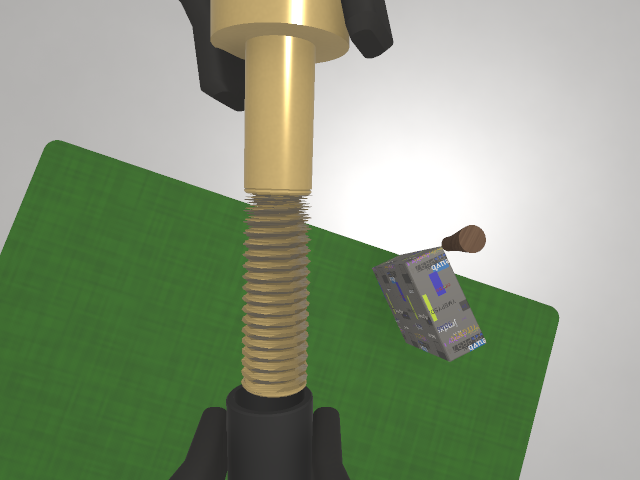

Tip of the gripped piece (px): (274, 383)
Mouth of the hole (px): (269, 394)
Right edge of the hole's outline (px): (305, 393)
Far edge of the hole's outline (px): (269, 380)
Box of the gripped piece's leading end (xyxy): [244, 372, 304, 397]
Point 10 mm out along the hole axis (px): (269, 353)
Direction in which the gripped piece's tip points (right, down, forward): [-0.03, 0.99, 0.11]
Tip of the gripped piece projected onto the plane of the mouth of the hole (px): (274, 390)
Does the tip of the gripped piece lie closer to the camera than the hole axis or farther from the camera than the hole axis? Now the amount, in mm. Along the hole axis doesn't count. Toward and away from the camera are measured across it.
Farther, 2 mm
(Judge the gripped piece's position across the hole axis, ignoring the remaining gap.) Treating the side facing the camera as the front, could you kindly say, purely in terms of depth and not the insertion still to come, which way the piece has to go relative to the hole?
Toward the front
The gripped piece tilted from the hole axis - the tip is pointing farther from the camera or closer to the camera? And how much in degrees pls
Farther, 1°
